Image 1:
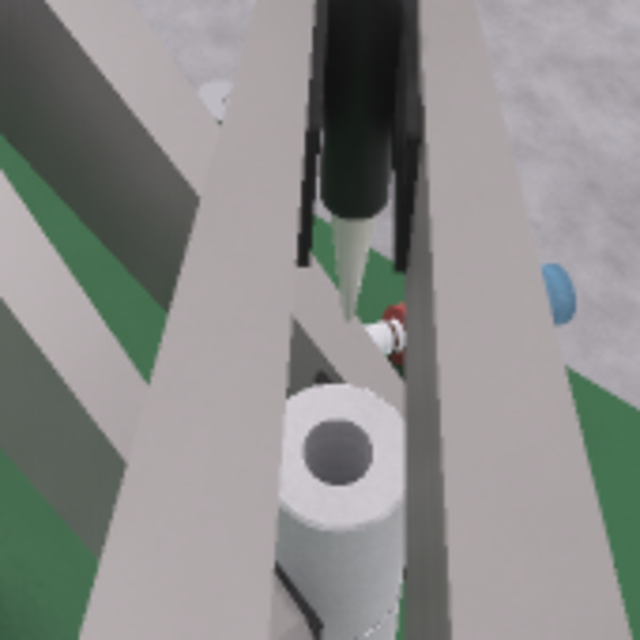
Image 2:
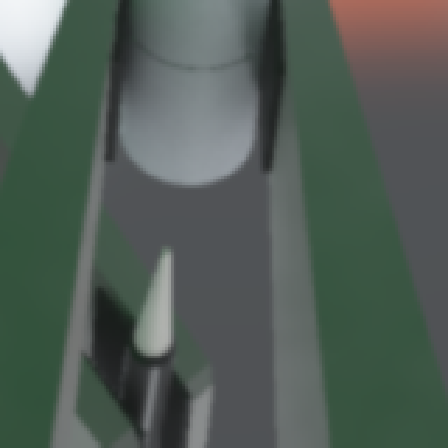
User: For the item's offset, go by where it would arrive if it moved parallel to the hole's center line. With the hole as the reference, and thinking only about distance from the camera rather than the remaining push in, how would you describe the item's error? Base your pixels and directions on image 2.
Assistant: Further from the camera than the target

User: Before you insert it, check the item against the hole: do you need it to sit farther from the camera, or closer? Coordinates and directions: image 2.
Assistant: Closer

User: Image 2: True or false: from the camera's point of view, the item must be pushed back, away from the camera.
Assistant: False

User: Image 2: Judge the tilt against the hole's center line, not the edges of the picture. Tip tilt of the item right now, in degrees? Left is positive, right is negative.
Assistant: -3°

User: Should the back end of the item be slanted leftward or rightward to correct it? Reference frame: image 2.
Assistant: It should be slanted rightward.

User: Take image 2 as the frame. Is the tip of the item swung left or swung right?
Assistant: It's swung right.

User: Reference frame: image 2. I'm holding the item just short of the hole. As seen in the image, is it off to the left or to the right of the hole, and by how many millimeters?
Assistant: To the left, 1.4 mm
